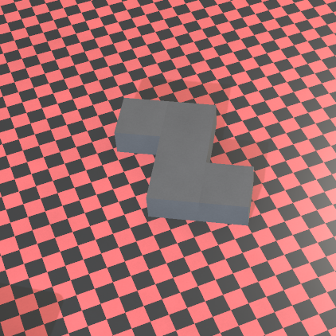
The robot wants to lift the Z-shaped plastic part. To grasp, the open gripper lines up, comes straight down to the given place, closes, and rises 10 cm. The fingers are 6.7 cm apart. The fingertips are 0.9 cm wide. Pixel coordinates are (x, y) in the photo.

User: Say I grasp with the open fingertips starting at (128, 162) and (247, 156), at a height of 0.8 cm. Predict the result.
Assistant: It's held firmly, and lifts cleanly.
